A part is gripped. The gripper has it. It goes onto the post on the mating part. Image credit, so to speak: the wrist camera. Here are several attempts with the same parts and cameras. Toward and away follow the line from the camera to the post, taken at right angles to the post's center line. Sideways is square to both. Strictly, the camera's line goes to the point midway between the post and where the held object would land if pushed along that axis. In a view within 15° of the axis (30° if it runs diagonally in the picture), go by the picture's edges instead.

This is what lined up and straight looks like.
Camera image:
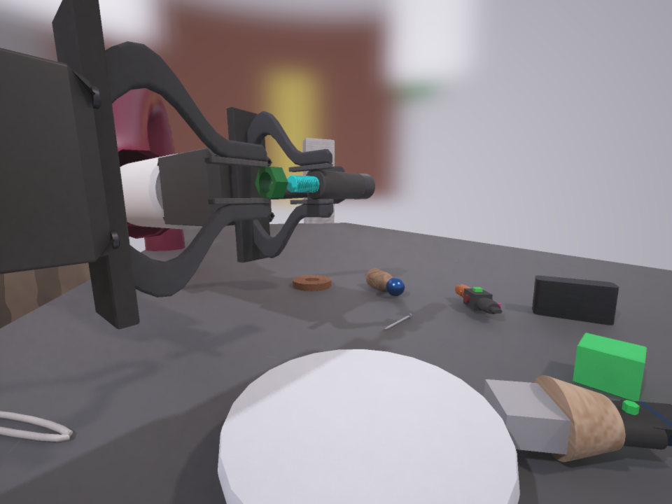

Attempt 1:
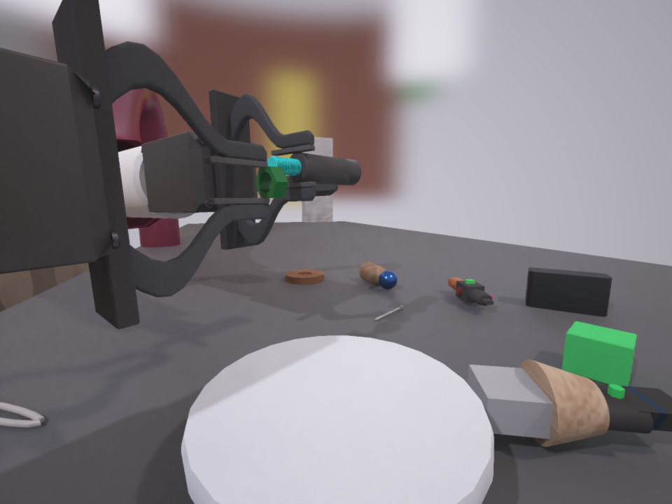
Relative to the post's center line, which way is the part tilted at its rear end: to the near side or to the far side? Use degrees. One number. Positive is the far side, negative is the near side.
0

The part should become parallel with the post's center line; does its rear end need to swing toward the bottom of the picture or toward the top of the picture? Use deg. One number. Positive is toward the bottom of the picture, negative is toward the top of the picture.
0

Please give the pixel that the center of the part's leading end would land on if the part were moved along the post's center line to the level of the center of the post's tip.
[279, 183]

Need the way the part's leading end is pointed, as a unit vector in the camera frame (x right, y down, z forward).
[0.64, -0.14, 0.75]

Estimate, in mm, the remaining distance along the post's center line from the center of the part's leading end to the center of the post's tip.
1.0 mm

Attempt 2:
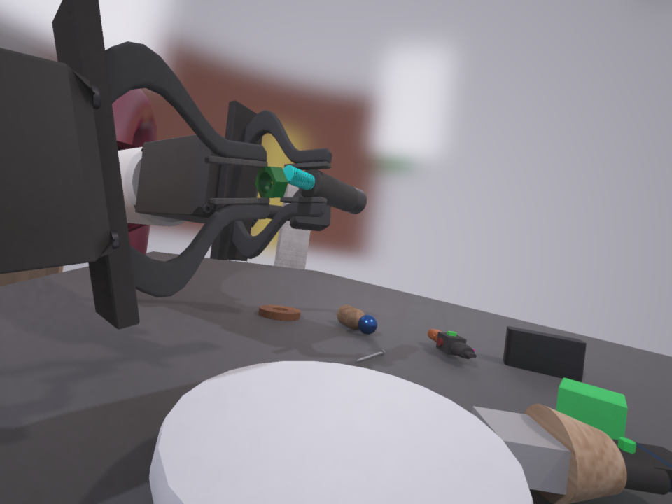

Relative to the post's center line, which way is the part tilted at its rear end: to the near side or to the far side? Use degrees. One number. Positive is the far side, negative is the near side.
1

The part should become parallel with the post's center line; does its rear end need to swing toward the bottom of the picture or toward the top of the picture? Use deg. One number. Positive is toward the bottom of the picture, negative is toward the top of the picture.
-14

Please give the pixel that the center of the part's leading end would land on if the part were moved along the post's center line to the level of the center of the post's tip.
[281, 184]

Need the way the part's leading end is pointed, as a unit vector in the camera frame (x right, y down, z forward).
[0.64, -0.14, 0.75]

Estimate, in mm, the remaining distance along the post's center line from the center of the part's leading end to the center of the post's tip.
2.0 mm

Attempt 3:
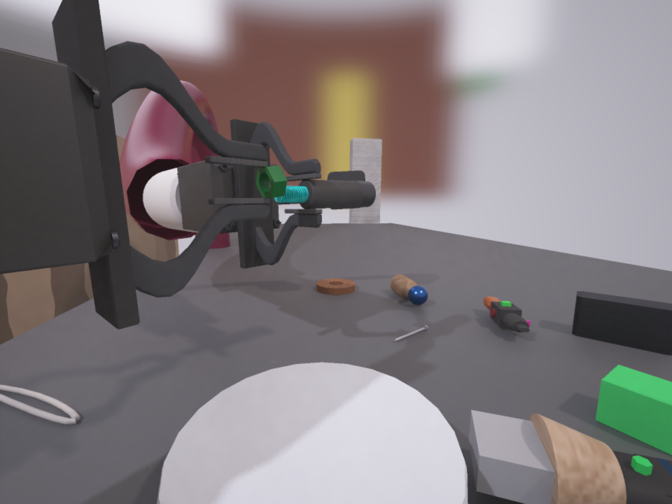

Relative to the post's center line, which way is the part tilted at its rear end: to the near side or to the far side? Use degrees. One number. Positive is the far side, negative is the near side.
-4

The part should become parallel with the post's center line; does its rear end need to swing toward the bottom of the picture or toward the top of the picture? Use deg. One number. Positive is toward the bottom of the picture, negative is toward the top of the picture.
-7

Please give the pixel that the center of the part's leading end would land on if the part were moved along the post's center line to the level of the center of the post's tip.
[284, 181]

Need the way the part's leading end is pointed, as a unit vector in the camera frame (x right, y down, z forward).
[0.71, -0.25, 0.66]

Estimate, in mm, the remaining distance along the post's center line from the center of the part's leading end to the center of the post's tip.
3.1 mm

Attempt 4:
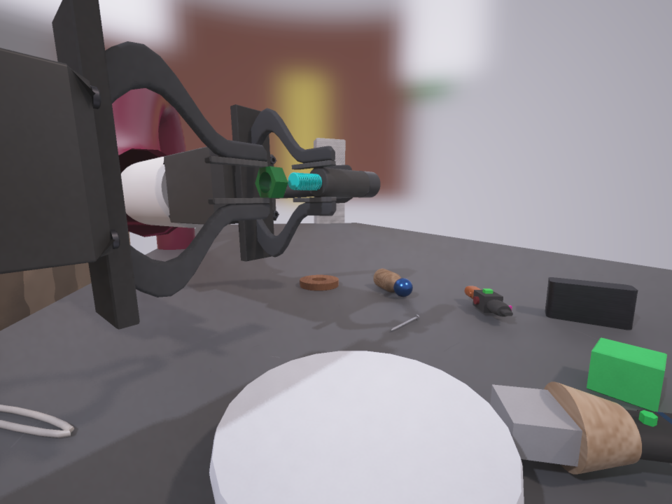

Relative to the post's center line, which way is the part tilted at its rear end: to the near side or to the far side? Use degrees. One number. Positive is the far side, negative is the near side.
-1

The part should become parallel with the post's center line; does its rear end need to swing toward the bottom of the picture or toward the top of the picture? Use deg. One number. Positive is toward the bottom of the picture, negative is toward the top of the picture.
1

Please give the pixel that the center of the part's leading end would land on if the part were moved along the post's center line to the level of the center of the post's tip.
[290, 183]

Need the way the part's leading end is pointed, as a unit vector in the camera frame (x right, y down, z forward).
[0.66, -0.11, 0.74]

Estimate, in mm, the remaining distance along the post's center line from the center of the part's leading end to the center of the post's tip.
7.0 mm

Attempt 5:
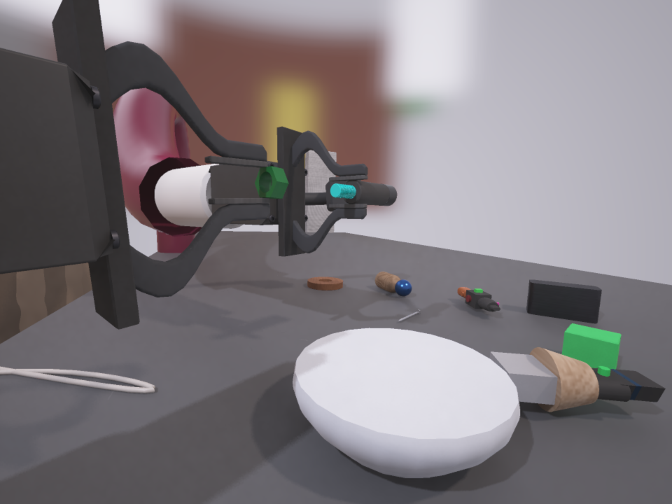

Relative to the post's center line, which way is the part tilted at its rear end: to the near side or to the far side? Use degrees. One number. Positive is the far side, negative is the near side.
-1

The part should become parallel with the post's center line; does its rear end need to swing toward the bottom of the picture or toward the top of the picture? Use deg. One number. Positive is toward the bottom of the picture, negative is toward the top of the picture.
3

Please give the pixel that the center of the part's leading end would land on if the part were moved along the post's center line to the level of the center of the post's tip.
[342, 190]

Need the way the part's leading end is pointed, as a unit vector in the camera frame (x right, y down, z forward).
[0.62, -0.04, 0.78]

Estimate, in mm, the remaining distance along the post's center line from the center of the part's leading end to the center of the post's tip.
46.8 mm

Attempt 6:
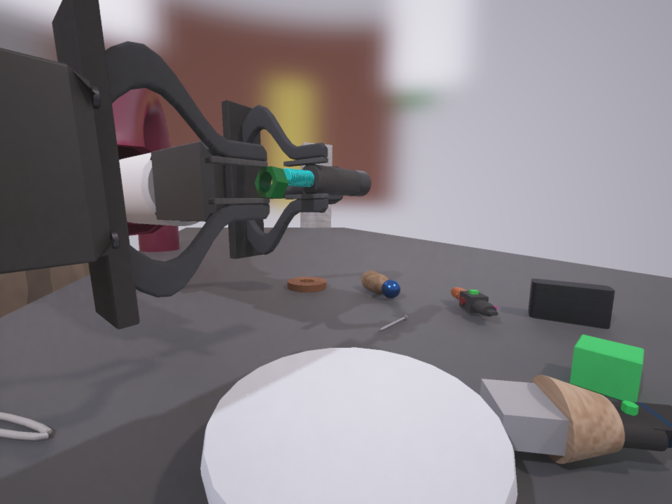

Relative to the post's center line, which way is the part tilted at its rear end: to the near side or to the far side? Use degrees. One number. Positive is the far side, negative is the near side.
-1

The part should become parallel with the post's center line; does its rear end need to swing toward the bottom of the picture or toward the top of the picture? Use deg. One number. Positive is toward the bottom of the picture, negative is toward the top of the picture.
5

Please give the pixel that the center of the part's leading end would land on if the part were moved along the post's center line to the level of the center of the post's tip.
[285, 184]

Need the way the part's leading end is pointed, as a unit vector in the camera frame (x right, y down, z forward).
[0.61, -0.04, 0.79]

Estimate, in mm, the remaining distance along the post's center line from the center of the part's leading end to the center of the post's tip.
4.7 mm

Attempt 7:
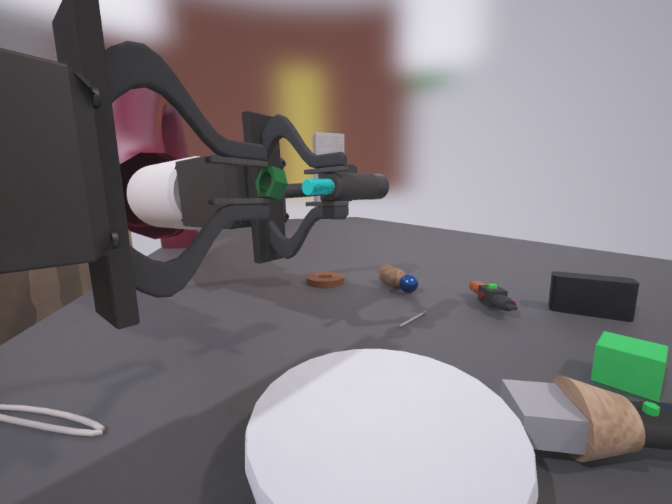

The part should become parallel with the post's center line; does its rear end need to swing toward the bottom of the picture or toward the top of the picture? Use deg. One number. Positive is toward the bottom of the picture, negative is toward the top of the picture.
13

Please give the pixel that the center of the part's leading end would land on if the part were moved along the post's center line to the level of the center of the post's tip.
[302, 185]

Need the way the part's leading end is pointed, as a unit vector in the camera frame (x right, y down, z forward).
[0.66, 0.07, 0.75]

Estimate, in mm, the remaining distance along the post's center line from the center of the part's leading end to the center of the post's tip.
14.3 mm
